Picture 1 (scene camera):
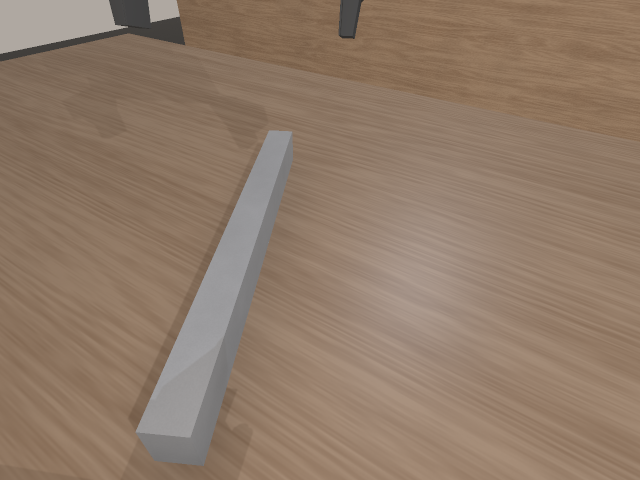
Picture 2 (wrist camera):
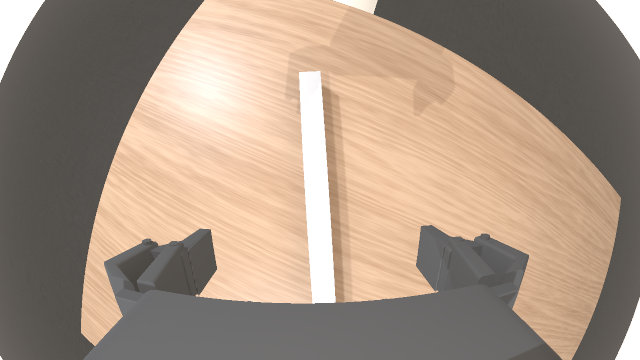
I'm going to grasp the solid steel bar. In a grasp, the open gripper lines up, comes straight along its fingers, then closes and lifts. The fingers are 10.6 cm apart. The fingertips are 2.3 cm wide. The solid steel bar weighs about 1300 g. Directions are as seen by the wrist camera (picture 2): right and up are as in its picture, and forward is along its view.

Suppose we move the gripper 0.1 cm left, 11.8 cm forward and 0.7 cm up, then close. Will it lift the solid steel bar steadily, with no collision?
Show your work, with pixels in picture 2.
Open fingertips: (261, 210) and (371, 208)
Their height above the table: 1.8 cm
Way in: clear.
The fingers overlap it by 1.3 cm from their tips.
Width at the pads: 2.2 cm
Once gripped, the pads press on it head-on.
Weight: about 1300 g
Center of mass: (317, 208)
The pads can hold that.
Answer: Yes

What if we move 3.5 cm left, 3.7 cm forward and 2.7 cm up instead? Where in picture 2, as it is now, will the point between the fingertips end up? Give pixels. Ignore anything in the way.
(262, 192)

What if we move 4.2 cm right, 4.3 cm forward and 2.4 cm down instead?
(378, 266)

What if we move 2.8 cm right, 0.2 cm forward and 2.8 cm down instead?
(368, 299)

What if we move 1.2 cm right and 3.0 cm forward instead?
(336, 238)

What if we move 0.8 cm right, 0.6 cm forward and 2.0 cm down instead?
(331, 284)

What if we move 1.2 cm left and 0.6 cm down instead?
(291, 262)

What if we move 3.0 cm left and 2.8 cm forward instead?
(267, 238)

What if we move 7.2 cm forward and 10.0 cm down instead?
(317, 335)
